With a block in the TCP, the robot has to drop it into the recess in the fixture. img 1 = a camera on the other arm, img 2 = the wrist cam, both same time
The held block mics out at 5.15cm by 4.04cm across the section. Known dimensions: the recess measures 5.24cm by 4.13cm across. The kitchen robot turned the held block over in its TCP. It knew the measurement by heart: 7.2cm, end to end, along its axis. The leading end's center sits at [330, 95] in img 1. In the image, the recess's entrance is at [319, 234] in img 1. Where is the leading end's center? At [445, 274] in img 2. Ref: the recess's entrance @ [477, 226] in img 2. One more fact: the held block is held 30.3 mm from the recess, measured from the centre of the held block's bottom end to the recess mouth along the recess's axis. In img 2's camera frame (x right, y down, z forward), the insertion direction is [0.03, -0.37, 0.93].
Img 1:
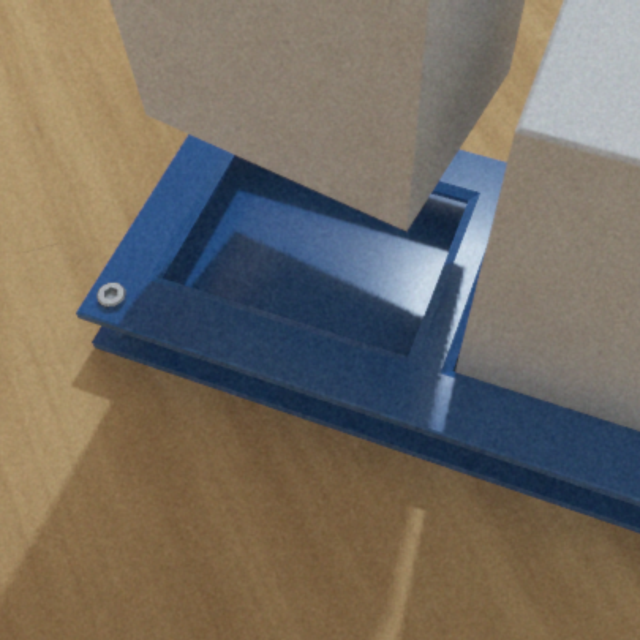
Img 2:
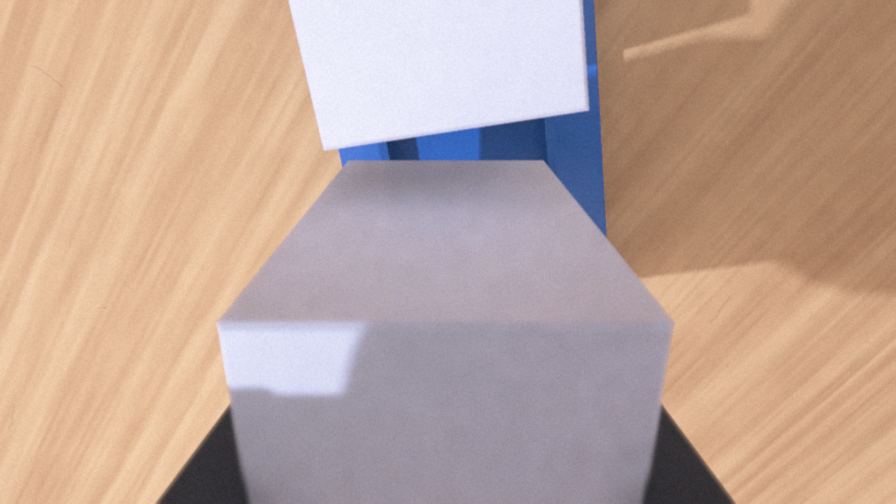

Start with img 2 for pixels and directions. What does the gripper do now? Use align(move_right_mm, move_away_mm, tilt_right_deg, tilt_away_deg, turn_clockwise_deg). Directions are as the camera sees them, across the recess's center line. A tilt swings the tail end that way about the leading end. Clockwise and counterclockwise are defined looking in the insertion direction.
align(7.7, -1.2, -2, 1, -9)
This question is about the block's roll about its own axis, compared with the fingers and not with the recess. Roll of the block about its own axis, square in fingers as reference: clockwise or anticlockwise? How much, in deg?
0 degrees
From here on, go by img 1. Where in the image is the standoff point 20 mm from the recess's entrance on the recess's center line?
[316, 167]
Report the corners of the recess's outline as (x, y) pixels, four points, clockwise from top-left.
[244, 133], [469, 196], [408, 353], [161, 274]
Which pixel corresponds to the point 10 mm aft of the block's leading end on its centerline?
[328, 50]
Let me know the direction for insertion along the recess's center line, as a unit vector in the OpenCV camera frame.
[0.00, 0.47, 0.88]
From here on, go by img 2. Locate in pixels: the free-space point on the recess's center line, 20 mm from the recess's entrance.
[479, 252]
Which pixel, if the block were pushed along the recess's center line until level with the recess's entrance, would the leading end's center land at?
[449, 230]
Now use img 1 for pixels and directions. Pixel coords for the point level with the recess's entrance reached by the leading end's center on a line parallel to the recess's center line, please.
[333, 207]
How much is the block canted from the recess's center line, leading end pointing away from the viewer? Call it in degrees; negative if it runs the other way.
2
